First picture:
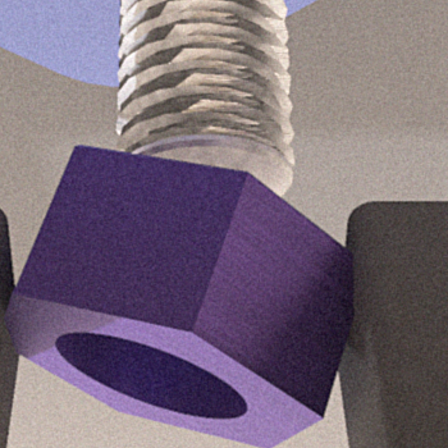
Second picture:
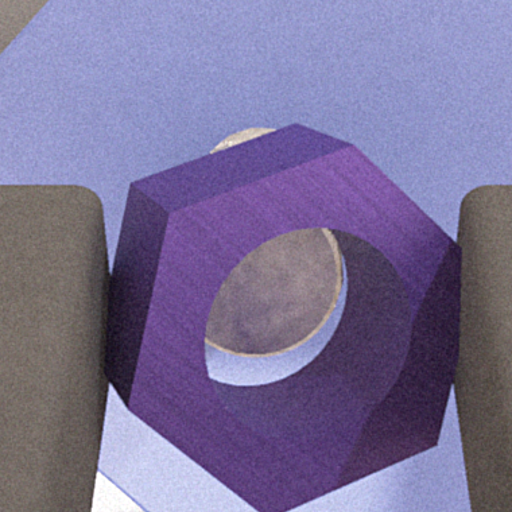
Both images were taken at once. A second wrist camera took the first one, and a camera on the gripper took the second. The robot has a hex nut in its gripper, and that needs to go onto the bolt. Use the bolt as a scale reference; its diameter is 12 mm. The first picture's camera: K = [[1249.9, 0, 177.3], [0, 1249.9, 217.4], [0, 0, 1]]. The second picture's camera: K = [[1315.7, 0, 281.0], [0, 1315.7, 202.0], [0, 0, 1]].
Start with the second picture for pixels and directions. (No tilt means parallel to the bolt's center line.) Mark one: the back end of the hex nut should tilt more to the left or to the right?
left
